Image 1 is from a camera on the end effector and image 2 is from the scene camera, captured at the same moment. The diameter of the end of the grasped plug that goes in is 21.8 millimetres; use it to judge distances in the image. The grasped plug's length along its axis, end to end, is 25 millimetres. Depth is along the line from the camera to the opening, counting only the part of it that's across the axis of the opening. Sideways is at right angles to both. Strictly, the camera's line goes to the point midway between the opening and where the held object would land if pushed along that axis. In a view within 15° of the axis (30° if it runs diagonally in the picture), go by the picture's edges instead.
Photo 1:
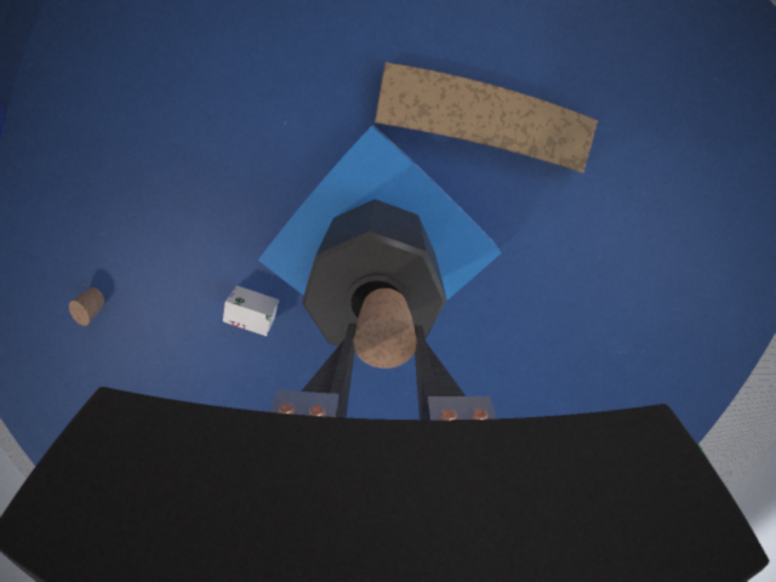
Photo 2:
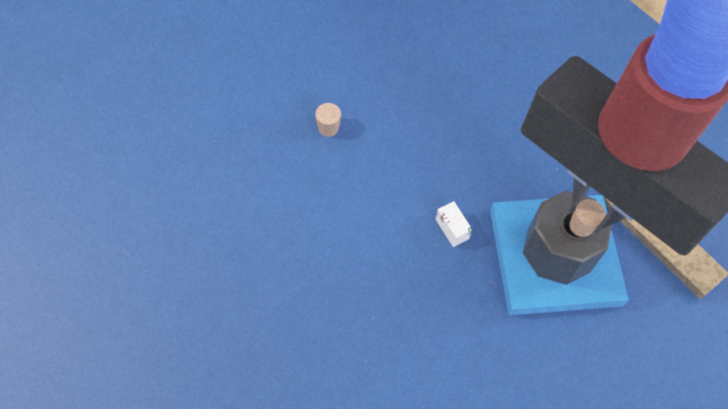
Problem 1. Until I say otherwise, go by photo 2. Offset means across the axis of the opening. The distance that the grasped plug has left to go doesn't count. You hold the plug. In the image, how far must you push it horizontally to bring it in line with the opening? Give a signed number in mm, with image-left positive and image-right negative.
+3.3 mm
